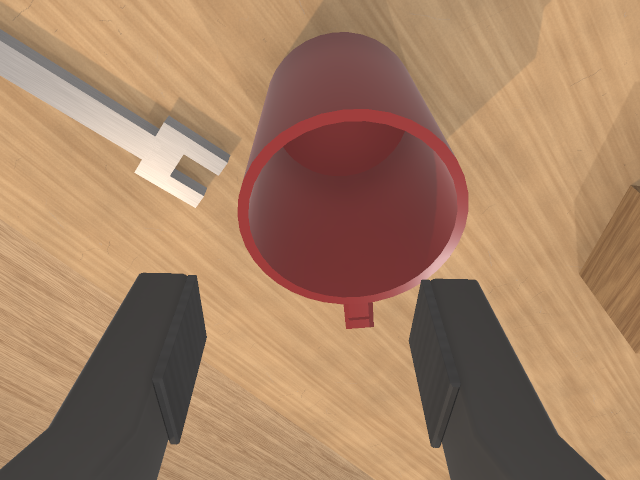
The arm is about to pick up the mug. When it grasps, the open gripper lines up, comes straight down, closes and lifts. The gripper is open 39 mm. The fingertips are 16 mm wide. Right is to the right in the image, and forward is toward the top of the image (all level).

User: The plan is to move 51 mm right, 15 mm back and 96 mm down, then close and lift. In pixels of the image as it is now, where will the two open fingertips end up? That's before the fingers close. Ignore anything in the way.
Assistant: [398, 154] and [502, 156]

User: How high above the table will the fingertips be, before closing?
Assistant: 64 mm

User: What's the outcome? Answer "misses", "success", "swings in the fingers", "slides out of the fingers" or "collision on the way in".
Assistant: success
